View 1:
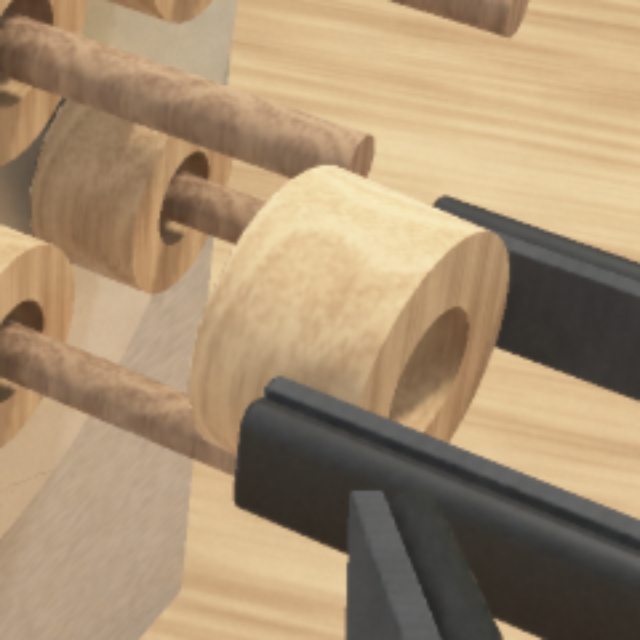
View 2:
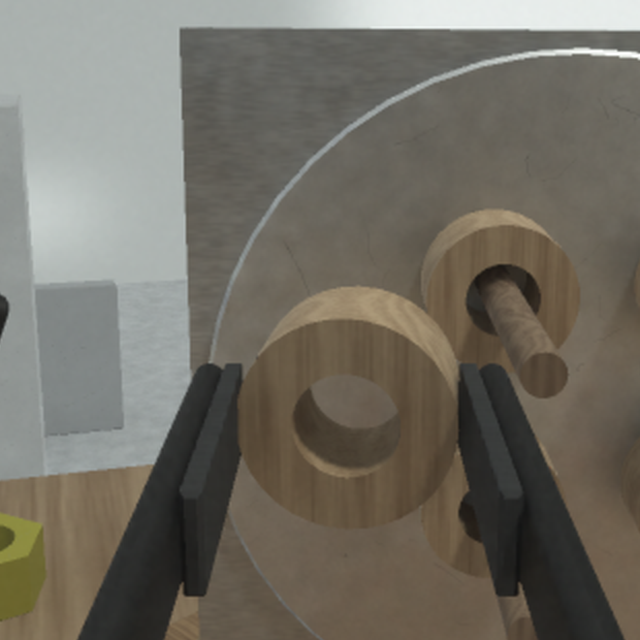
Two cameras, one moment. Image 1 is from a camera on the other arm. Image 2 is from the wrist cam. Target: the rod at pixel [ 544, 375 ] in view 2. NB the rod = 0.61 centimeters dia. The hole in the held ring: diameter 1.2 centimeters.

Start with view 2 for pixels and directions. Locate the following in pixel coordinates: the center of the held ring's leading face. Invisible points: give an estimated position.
(358, 382)
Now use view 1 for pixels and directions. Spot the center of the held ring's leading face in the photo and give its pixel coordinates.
(275, 305)
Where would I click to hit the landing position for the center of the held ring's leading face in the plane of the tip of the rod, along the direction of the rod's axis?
(234, 290)
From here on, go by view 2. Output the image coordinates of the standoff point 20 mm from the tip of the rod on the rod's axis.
(577, 436)
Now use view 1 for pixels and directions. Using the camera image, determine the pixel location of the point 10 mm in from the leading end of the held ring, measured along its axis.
(380, 355)
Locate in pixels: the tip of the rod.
(359, 167)
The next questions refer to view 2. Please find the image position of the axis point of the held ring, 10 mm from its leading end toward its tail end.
(350, 412)
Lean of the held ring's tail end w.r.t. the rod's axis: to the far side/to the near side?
near side
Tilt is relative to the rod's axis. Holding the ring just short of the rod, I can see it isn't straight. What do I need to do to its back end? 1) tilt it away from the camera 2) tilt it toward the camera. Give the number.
1
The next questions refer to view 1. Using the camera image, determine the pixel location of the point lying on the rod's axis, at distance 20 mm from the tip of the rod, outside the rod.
(569, 240)
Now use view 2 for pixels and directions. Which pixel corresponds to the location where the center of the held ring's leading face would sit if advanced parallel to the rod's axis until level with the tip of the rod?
(358, 373)
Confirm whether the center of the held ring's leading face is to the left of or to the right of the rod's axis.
left
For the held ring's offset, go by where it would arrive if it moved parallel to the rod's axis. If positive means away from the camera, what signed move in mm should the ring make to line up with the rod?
+6.9 mm
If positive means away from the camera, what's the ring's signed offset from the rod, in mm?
-6.9 mm
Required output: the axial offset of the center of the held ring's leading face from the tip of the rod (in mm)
3.7 mm
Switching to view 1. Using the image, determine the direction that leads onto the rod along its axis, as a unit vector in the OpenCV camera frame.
[-0.85, -0.35, 0.39]
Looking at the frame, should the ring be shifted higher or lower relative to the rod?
Higher
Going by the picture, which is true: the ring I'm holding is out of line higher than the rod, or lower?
lower
